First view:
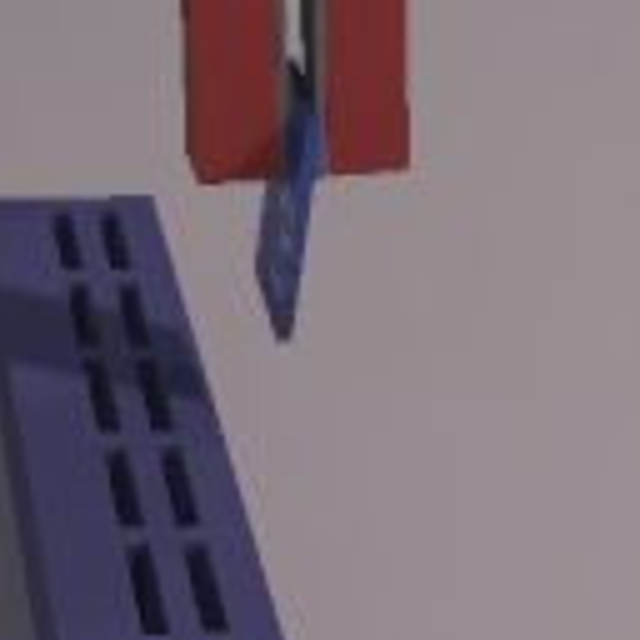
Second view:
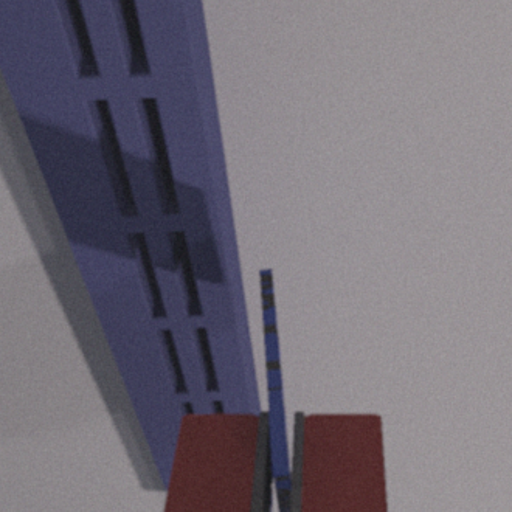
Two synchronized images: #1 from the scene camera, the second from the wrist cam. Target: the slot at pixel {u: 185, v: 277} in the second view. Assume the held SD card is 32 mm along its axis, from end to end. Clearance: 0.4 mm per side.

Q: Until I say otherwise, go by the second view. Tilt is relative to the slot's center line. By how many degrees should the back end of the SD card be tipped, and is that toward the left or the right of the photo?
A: 5°, toward the left.

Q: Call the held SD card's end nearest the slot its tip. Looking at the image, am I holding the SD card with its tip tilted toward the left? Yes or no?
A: Yes

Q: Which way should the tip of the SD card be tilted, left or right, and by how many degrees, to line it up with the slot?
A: Right, 5 degrees

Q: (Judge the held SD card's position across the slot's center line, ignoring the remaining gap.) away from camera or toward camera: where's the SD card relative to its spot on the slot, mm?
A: toward camera, 6 mm

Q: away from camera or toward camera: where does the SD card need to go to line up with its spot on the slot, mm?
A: away from camera, 6 mm

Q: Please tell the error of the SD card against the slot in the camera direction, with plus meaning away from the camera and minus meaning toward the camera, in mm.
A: -6 mm

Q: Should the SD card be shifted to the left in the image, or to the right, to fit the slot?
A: It should be shifted to the left.

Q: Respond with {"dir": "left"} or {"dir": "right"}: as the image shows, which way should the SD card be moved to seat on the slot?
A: {"dir": "left"}

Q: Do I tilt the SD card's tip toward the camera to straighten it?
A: No.
